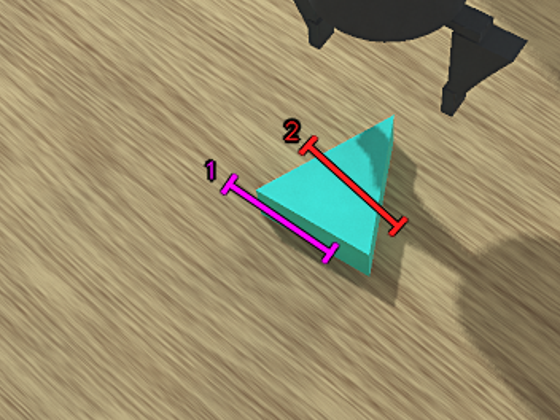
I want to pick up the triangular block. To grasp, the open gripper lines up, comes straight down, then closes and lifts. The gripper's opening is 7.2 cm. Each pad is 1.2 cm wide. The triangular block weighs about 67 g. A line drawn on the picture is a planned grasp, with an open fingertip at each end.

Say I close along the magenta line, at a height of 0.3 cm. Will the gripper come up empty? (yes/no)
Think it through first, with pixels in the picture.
Open fingertips: [229, 184] and [330, 253]
Way in: a finger hits the triangular block at [339, 238].
Answer: yes
